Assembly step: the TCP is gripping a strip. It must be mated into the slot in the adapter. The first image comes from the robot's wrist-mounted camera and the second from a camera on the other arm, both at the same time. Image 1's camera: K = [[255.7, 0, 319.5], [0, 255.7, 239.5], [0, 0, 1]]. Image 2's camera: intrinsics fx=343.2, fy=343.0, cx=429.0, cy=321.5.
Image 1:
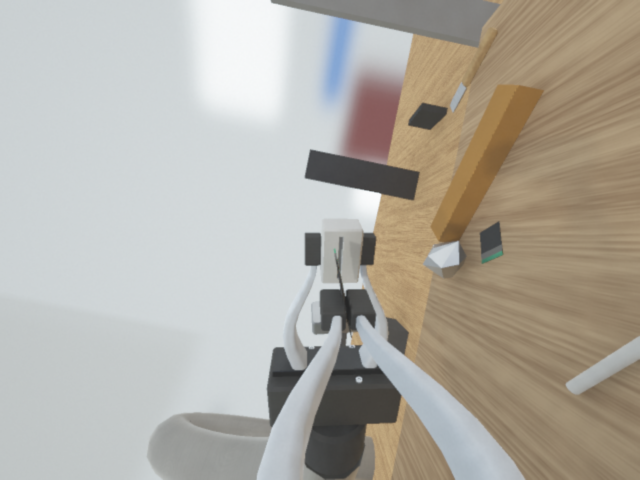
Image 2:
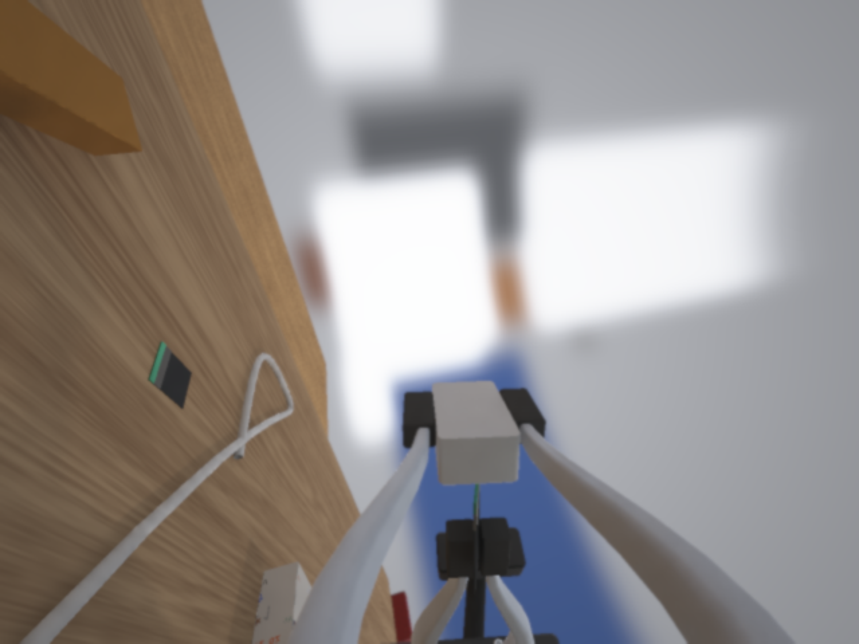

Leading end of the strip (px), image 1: (338, 269)
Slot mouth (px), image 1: (340, 258)
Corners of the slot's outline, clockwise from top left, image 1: (339, 237), (343, 237), (340, 278), (337, 278)
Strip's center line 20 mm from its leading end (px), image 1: (343, 294)
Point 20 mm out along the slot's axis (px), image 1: (344, 278)
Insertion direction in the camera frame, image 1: [-0.04, -0.46, 0.89]
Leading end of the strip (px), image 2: (477, 476)
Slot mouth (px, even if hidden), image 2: (471, 447)
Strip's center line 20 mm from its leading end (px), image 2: (477, 525)
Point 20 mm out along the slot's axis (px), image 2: (471, 496)
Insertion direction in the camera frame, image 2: [-0.02, -0.97, -0.24]
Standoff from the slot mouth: 12.6 mm
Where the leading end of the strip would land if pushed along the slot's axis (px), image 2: (477, 445)
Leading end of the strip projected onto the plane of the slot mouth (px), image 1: (336, 257)

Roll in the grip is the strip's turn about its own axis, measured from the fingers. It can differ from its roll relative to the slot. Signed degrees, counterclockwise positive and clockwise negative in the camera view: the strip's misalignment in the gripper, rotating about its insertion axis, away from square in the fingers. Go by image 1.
13°

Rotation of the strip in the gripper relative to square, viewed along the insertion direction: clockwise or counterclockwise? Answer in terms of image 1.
Counterclockwise

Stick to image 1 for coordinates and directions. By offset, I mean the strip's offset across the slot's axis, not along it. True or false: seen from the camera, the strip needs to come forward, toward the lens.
False

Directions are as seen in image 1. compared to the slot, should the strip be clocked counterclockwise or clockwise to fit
clockwise

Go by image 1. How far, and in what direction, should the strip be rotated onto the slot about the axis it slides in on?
13 degrees clockwise

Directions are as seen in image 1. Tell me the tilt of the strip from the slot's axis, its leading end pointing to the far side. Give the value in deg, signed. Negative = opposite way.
-3

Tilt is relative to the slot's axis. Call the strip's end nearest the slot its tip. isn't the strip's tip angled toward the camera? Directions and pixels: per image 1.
yes
